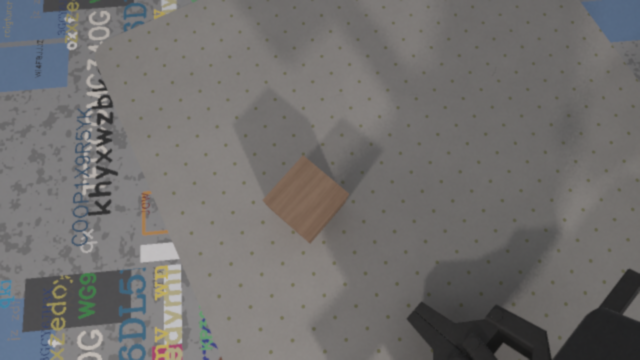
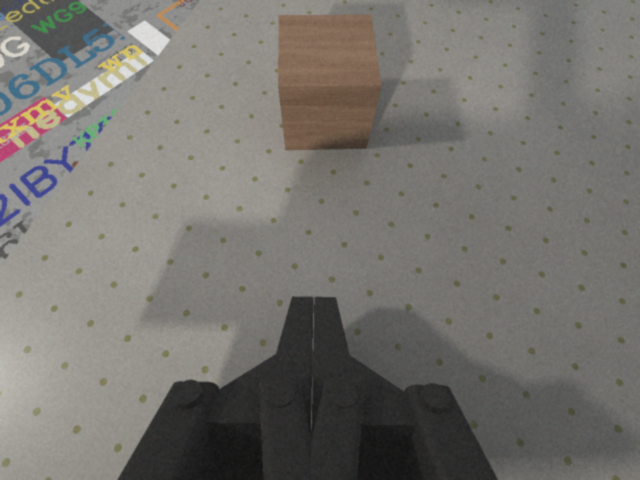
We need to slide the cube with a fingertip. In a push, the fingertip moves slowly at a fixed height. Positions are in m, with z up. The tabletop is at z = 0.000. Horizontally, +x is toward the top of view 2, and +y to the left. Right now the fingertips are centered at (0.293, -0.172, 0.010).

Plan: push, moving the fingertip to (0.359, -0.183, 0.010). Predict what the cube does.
It slides, and turns counterclockwise by about 10° (seen from above).

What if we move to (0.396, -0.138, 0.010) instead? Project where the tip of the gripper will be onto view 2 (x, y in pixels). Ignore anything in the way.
(221, 36)

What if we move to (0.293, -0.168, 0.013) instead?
(296, 327)
